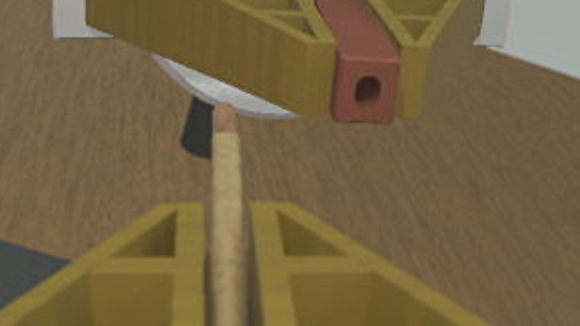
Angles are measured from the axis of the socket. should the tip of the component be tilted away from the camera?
yes
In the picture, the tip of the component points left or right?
right
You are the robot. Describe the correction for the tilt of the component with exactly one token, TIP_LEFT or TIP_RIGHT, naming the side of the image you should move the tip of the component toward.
TIP_LEFT
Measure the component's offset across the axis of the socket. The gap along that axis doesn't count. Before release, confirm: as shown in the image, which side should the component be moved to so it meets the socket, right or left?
Right
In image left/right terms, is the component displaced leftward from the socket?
Yes
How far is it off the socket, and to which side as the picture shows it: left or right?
19.6 mm to the left
